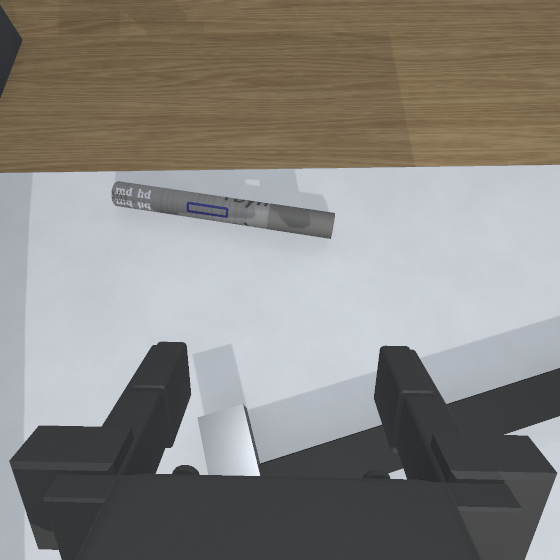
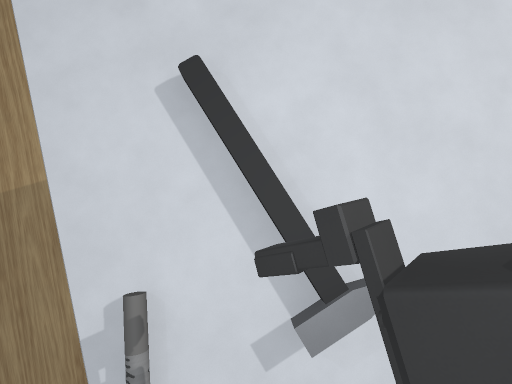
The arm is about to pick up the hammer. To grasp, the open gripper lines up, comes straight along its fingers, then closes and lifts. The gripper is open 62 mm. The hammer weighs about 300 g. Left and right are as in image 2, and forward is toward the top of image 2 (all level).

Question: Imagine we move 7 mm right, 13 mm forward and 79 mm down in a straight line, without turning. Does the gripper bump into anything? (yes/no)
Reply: yes
